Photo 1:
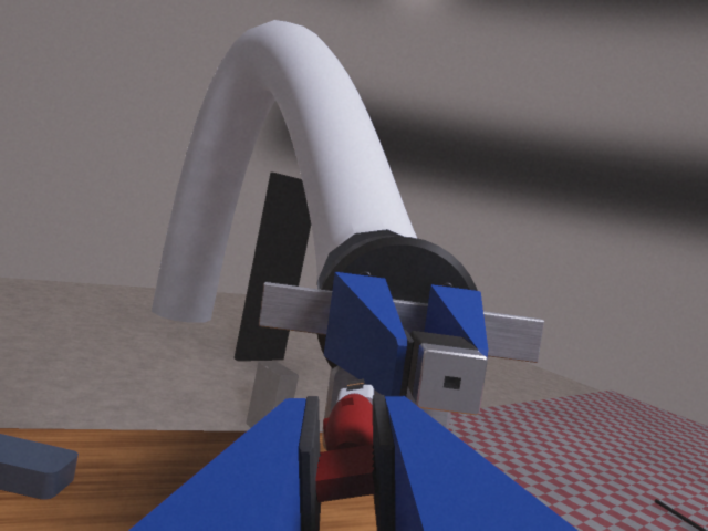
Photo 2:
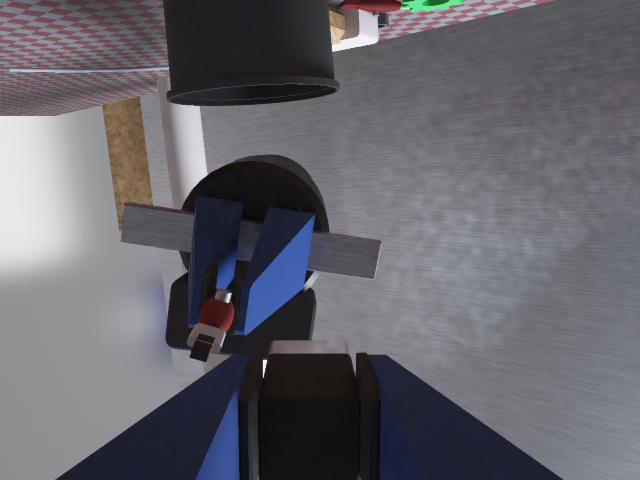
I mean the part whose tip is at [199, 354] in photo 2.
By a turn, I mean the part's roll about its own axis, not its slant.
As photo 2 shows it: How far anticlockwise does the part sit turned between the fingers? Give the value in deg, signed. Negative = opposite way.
-8.5

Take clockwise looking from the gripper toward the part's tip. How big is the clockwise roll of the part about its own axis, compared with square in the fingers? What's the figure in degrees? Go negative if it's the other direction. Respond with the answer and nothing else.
-8.5
